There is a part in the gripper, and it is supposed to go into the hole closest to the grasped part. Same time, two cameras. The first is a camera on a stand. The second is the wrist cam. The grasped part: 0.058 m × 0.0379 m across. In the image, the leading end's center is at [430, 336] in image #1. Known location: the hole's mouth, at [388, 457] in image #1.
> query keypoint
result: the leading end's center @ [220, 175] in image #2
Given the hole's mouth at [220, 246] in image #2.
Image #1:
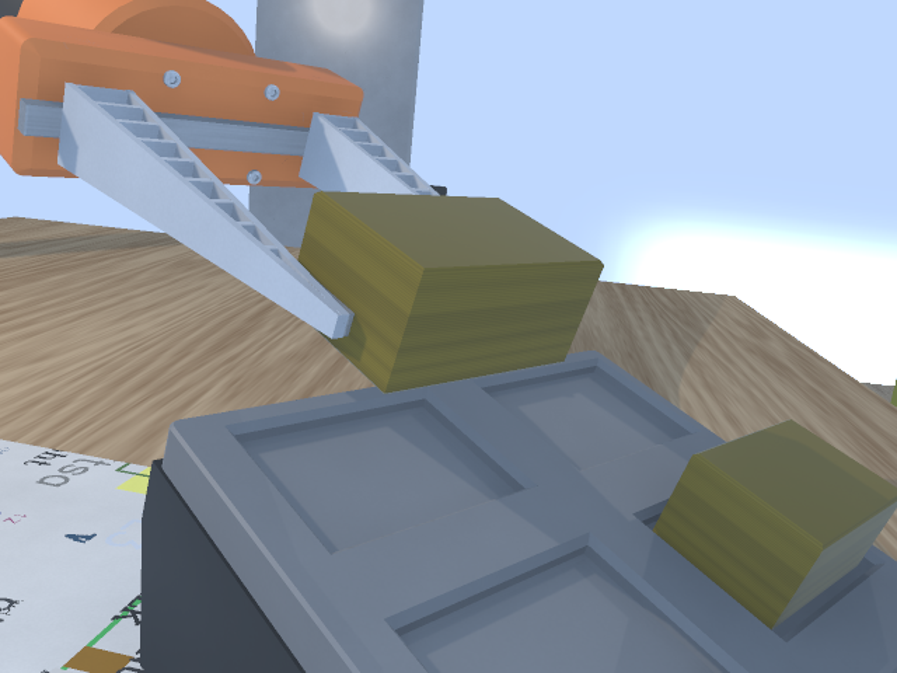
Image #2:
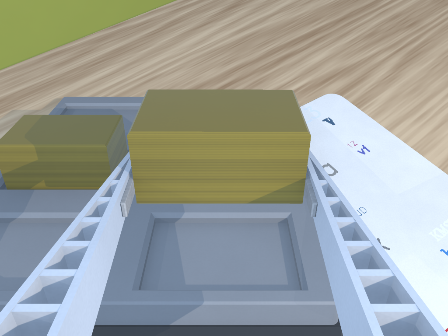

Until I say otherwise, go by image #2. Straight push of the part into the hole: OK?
Yes. It's lined up and straight, so push it straight in.
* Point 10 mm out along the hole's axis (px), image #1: [398, 425]
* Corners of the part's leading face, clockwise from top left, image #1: [292, 307], [465, 294], [557, 363], [384, 394]
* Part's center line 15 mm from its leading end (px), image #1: [449, 281]
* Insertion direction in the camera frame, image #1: [-0.30, 0.86, 0.42]
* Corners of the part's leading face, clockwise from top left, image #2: [155, 152], [286, 152], [299, 204], [140, 203]
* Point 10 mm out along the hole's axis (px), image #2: [220, 229]
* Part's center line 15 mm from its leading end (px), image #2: [219, 142]
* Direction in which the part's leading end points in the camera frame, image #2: [0.00, 0.85, 0.53]
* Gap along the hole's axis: 36.6 mm
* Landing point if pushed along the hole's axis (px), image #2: [220, 245]
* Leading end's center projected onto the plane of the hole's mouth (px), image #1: [389, 458]
